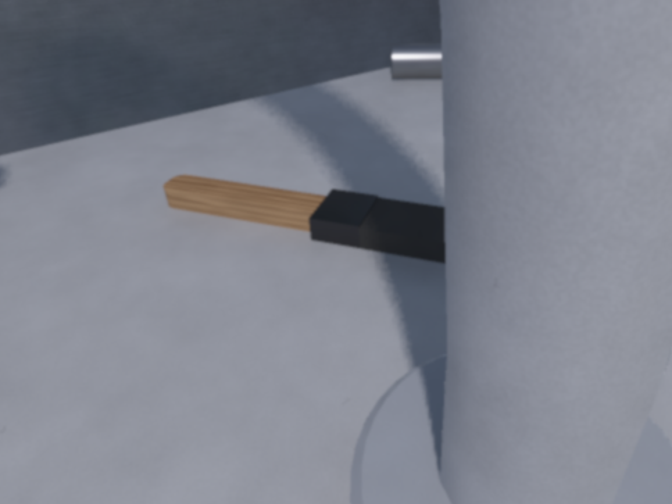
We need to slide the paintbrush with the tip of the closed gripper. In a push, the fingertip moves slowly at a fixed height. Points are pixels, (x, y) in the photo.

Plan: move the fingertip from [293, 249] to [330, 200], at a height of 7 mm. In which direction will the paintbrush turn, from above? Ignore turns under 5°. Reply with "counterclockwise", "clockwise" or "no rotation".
counterclockwise
